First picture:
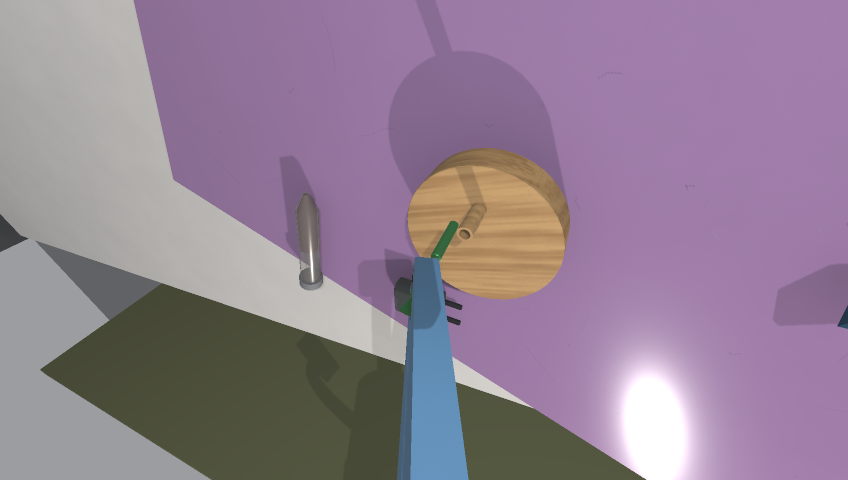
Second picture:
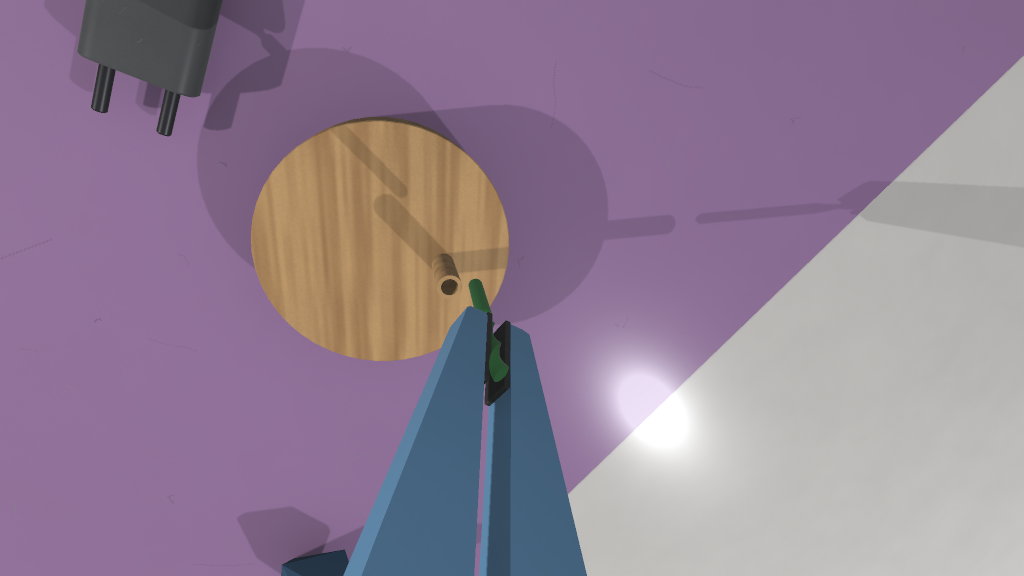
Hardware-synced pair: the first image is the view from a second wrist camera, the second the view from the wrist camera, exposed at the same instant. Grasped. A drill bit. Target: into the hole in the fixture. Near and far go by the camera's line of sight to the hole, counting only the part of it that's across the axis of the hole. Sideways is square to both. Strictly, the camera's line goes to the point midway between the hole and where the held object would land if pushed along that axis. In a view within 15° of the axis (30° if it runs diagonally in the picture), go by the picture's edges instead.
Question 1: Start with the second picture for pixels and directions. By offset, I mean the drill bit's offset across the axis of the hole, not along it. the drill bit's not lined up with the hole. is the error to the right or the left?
to the right
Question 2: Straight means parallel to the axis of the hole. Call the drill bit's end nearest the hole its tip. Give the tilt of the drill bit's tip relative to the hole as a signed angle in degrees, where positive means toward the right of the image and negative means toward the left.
+2.9°
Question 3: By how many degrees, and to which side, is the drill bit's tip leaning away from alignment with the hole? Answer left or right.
2.9 degrees, right
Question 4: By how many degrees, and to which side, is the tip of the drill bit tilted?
2.9° to the right
